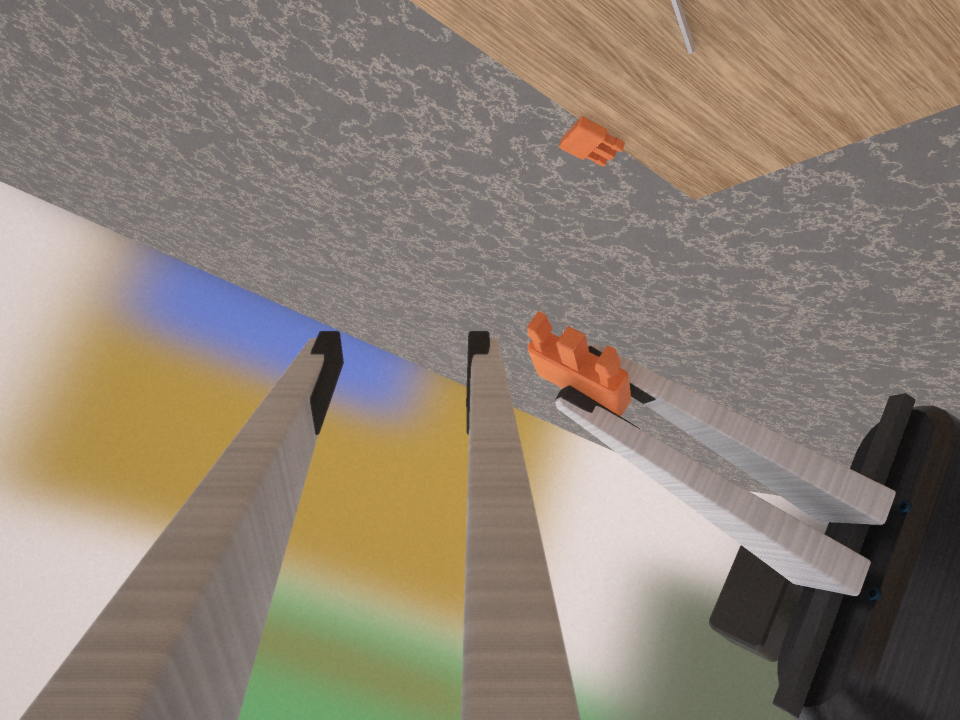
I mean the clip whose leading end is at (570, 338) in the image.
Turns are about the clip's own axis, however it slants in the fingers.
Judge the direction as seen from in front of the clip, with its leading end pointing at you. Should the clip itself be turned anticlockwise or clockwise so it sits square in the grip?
Anticlockwise
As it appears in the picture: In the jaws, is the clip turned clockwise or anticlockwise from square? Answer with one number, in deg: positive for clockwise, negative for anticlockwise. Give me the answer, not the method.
5
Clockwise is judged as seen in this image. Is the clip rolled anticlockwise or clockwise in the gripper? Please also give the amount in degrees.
Clockwise, 5°
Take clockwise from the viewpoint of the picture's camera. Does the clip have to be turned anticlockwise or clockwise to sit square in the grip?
Anticlockwise
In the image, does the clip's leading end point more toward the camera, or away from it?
Toward
